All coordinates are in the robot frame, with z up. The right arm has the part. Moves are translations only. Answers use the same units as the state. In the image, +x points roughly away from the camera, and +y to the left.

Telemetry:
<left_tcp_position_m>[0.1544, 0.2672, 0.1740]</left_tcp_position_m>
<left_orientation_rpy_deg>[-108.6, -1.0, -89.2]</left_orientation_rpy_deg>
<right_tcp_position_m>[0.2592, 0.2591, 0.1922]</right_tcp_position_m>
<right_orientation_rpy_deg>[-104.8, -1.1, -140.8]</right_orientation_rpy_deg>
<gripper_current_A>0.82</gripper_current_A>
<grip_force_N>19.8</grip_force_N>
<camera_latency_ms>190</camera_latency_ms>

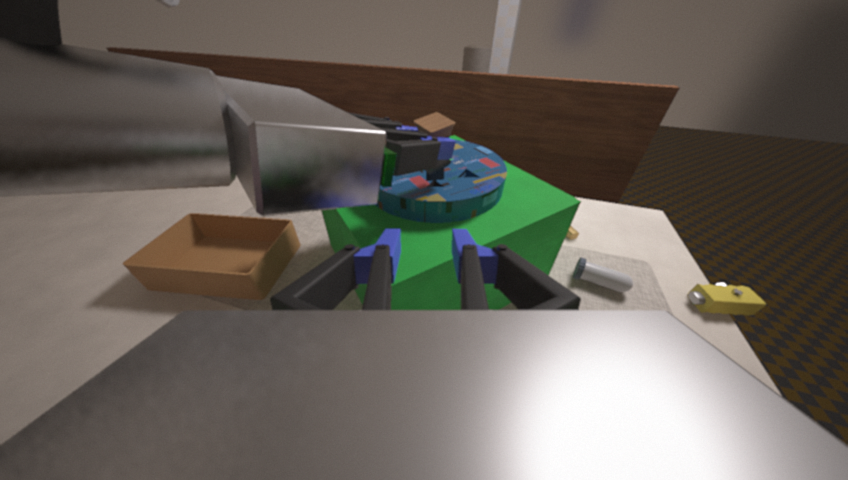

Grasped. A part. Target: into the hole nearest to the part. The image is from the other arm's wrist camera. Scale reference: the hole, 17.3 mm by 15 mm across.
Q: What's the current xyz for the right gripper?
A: [0.2592, 0.2591, 0.1922]

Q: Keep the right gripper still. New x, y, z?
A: [0.2592, 0.2591, 0.1922]

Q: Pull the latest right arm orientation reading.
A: [-104.8, -1.1, -140.8]
